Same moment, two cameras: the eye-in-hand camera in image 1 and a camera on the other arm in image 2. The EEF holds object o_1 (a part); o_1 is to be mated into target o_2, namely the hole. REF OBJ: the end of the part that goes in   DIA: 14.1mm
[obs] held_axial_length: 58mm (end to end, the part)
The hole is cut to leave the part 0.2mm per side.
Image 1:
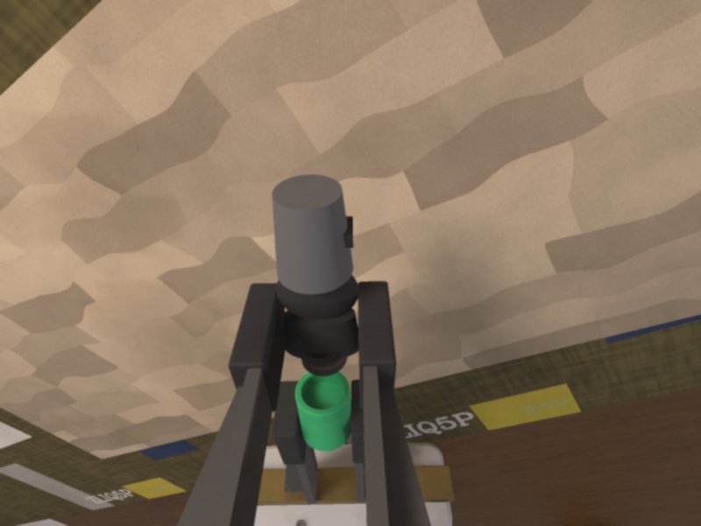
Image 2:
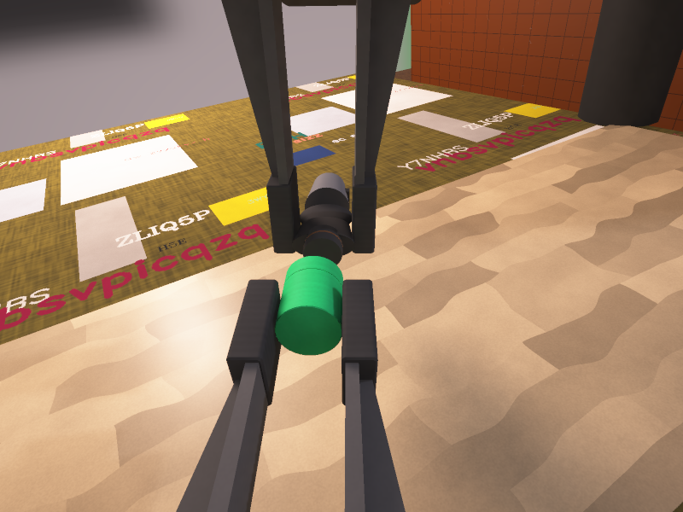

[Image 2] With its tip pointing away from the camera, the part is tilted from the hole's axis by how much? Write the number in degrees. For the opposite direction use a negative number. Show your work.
Tip at (322, 254)
50 mm back along its center line: (328, 195)
If it were straight, that would be at (328, 195)
The difference has a component of 0.0 px closer to the camera
At about 2.01 px/mm, that's 0.0 / 2.01 = 0.0 mm
Its rear end leans asin(0.0 / 50) = 0° that way
So: 0
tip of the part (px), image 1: (324, 358)
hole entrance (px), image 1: (322, 389)
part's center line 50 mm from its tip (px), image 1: (310, 222)
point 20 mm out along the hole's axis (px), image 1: (318, 351)
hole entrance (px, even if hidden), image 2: (314, 279)
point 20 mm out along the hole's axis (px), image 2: (318, 246)
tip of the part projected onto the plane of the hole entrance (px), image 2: (319, 281)
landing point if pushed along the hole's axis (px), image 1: (327, 387)
